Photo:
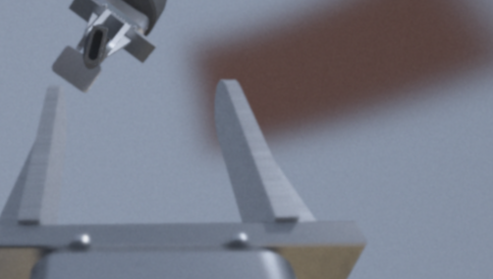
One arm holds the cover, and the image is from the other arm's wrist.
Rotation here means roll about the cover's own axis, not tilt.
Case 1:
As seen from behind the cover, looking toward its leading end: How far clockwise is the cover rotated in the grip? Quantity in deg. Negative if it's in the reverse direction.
22

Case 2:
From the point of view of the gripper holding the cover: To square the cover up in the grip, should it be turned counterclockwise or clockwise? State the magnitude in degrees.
Counterclockwise, 22°

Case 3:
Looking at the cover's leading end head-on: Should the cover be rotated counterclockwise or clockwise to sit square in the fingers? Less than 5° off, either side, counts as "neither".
Clockwise
